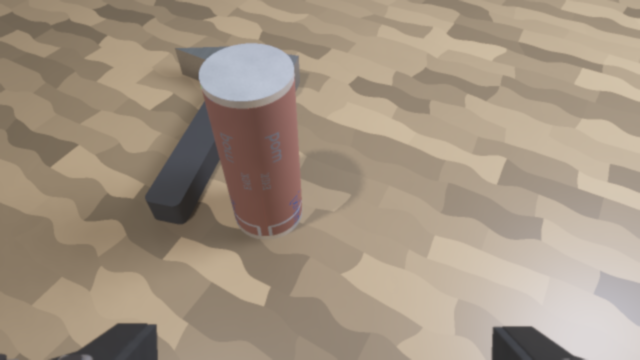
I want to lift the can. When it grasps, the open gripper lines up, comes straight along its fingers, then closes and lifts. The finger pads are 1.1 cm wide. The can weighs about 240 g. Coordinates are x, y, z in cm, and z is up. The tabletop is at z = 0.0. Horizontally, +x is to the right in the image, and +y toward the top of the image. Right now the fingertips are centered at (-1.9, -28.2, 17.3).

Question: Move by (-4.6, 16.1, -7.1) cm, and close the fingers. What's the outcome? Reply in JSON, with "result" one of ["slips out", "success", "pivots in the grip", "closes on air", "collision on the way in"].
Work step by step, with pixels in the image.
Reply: Open fingertips: (177, 120) and (315, 121)
Their height above the table: 10.2 cm
Way in: clear.
The fingers overlap it by 3.4 cm from their tips.
Width at the pads: 5.2 cm
Once gripped, the pads press on it about 10° from head-on.
Weight: about 240 g
Center of mass: (259, 152)
The pads can hold that.
Answer: {"result": "success"}

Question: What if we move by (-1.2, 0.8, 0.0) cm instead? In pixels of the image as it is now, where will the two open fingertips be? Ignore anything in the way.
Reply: (119, 313) and (436, 315)

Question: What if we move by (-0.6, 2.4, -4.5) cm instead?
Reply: (192, 324) and (423, 326)
